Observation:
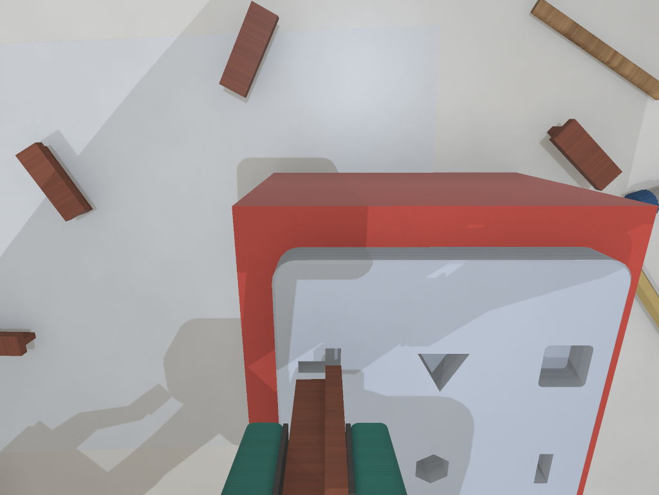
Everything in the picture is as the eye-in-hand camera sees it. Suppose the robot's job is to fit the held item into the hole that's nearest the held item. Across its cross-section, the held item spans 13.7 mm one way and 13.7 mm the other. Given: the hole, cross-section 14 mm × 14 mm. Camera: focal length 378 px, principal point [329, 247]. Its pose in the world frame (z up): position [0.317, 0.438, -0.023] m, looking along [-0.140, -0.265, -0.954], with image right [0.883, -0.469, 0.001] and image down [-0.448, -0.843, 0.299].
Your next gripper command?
It's lined up and straight, so slide it straight in.
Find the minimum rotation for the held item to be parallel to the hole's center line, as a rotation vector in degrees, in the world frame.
[0, 0, 0]
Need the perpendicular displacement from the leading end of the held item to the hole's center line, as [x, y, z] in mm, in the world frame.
[0.0, 0.0, 0.0]
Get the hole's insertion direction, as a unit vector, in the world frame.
[0.00, 0.00, -1.00]
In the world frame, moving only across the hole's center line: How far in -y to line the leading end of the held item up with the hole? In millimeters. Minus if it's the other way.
0.0
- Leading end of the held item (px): [318, 384]
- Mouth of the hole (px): [319, 366]
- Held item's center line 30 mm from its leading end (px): [316, 469]
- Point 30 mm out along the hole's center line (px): [316, 438]
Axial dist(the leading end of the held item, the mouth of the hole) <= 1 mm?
No
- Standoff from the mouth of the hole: 9.0 mm
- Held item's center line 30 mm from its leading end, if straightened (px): [315, 469]
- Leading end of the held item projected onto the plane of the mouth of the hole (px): [319, 367]
